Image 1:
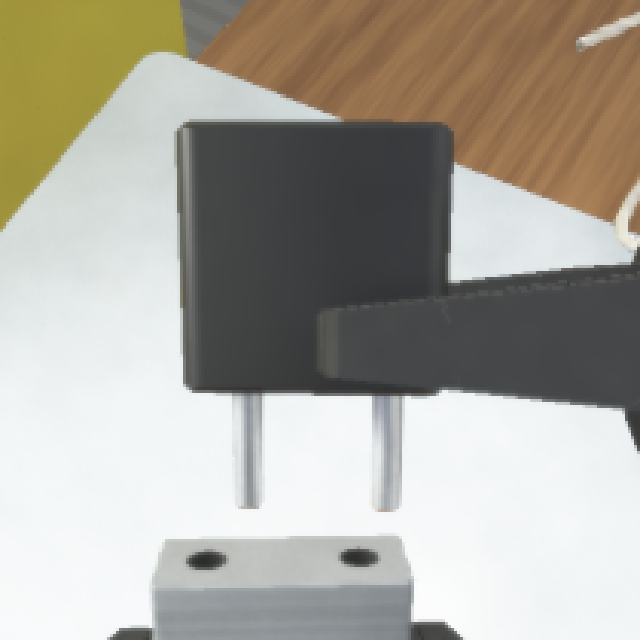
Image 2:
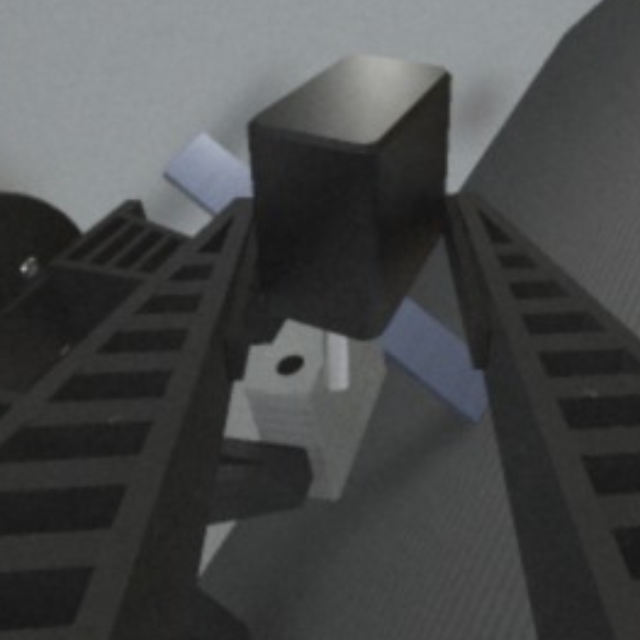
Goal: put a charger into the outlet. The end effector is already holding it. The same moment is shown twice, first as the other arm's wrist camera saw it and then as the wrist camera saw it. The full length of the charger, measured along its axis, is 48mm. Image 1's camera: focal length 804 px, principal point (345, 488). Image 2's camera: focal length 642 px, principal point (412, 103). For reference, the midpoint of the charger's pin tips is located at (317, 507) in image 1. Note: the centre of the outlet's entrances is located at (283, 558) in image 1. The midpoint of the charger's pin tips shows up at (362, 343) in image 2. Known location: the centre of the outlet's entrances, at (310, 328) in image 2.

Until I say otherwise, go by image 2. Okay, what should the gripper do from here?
Tilt the charger's tail end 9.4 degrees left and 5.8 degrees to the far side, pivoting on its tip. Roll it 7.1 degrees counterclockwise, as seen from its tail end. Shift the charger 8.3 mm left and 10.2 mm to the far side. Then push it straight in.

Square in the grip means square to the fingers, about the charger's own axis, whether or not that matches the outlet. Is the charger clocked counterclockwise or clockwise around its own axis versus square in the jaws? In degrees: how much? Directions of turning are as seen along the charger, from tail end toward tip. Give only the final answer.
clockwise, 25.9 degrees

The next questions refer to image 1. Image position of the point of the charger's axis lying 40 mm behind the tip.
(318, 204)

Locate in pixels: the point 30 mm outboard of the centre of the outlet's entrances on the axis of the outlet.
(281, 318)

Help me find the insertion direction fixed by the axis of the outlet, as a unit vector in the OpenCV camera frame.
[-0.02, 0.92, 0.40]

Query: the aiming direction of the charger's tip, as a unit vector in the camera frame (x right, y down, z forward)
[-0.01, 0.98, 0.22]

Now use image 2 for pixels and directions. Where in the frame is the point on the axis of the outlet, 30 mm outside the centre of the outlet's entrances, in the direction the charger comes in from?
(273, 188)

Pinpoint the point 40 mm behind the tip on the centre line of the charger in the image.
(360, 140)

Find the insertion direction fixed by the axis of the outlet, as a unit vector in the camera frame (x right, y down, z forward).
[0.16, 0.93, 0.34]

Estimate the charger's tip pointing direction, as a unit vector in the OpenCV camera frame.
[-0.02, 0.92, 0.39]

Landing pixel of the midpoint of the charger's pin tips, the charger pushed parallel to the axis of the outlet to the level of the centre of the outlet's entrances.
(363, 348)

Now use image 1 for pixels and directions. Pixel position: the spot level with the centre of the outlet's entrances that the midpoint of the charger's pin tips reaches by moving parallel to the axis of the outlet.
(317, 515)
